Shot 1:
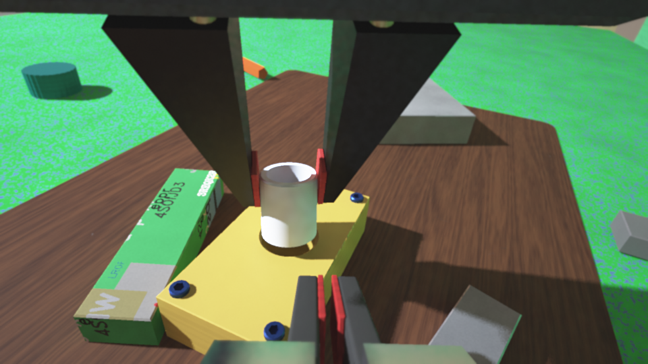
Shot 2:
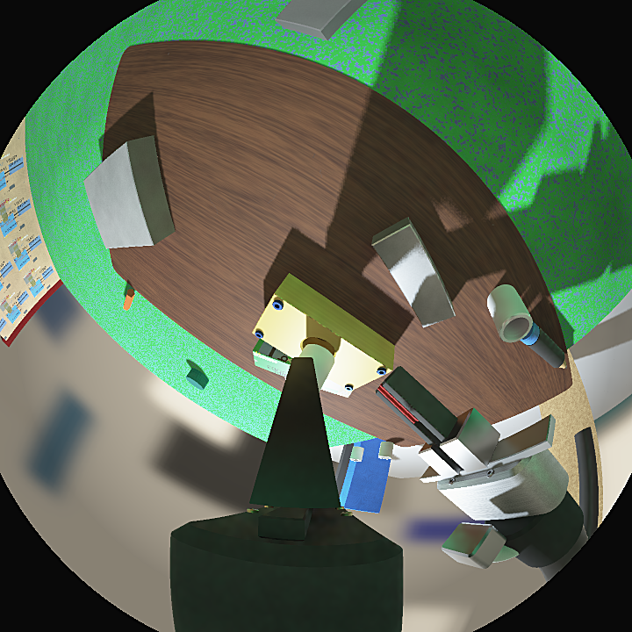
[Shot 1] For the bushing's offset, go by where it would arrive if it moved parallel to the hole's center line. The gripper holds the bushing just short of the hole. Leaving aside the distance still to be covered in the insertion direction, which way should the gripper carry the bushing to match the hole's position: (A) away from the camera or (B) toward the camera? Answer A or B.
A
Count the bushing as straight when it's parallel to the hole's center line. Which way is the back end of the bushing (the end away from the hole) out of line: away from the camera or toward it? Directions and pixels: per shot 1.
Away from the camera
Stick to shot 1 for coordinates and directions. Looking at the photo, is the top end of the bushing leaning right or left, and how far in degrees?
Left, 2°
